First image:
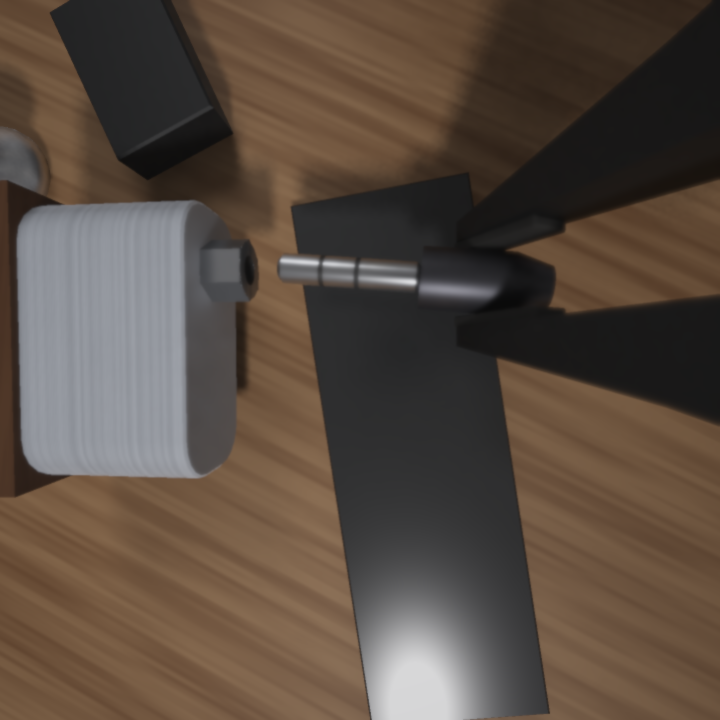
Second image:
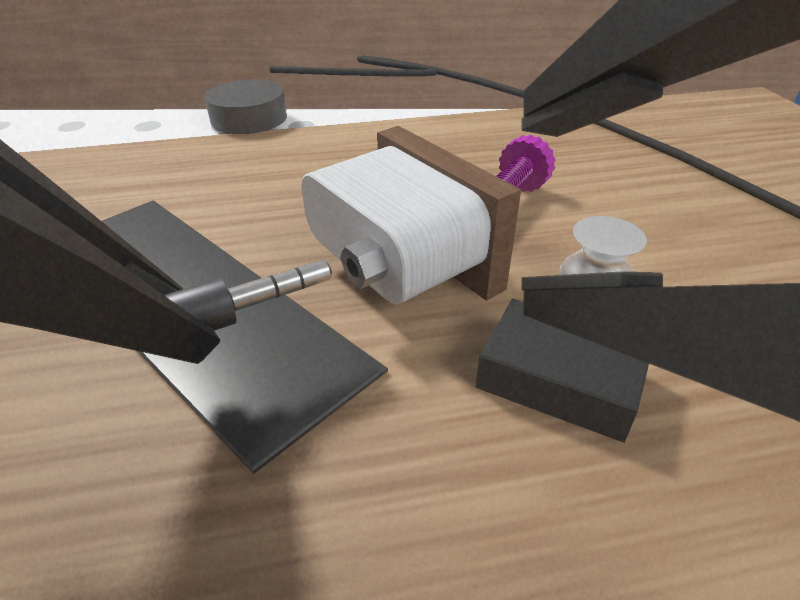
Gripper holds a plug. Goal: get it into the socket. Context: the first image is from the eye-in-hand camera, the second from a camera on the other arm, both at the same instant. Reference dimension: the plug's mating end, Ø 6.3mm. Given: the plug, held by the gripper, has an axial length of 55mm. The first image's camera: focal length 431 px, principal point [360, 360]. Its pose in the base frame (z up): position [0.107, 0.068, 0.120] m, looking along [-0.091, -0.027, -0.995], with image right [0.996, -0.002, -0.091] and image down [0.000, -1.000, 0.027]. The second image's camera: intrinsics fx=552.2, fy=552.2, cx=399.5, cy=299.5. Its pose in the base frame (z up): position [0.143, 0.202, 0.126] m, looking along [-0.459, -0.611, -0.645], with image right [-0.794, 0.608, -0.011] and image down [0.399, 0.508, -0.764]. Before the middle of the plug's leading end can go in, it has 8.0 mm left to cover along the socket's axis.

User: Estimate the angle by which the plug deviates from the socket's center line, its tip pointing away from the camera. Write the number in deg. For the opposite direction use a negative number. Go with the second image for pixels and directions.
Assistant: -2.4
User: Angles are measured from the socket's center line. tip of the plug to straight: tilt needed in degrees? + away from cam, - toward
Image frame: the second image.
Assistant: +2.4°
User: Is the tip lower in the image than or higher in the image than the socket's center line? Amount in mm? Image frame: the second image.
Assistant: Higher, 3 mm
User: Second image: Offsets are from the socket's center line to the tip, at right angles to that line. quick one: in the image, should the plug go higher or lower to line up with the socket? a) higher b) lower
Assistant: b
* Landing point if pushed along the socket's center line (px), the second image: [351, 259]
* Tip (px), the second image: [328, 269]
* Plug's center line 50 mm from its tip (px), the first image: [521, 285]
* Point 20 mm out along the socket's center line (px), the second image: [294, 294]
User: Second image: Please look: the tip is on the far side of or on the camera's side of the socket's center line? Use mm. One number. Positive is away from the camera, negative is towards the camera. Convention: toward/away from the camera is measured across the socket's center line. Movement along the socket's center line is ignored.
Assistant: -2
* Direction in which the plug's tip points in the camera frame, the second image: [0.85, -0.31, 0.43]
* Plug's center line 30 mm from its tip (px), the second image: [227, 301]
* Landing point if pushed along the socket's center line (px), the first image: [244, 268]
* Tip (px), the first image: [280, 267]
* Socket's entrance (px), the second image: [352, 268]
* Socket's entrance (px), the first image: [249, 270]
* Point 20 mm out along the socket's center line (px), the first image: [338, 268]
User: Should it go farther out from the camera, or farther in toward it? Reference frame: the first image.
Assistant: Farther out from the camera, 3 mm.
